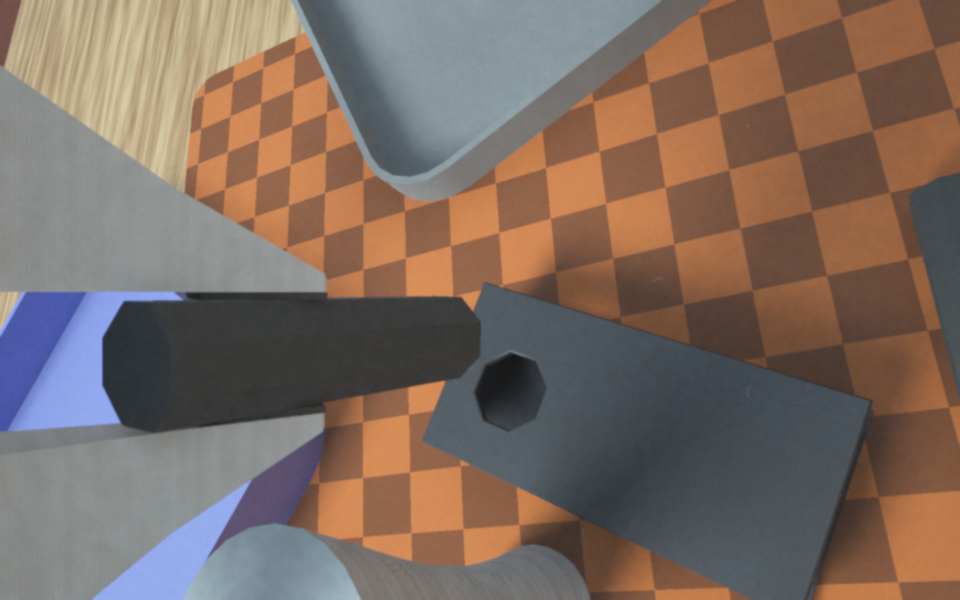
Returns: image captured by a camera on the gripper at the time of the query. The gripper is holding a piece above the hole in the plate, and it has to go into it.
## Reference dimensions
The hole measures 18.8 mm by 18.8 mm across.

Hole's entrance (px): (509, 390)
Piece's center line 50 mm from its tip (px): (245, 355)
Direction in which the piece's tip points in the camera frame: [0.56, -0.01, 0.83]
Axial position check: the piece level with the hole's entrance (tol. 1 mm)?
No
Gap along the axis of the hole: 42.0 mm
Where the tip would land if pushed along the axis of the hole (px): (533, 374)
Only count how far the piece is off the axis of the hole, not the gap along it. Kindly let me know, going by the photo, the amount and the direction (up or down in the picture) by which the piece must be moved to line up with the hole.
Down, 5.9 mm
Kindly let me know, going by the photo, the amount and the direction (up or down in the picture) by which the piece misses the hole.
Up, 5.9 mm
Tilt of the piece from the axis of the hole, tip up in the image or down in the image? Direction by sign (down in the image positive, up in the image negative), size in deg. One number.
-17.3
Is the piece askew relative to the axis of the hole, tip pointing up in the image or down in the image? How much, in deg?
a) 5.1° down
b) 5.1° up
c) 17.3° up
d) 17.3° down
c
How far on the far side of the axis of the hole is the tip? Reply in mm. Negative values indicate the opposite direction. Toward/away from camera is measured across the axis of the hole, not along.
-4.7
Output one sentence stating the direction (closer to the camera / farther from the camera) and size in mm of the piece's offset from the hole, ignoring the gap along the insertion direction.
The piece is 4.7 mm closer to the camera.
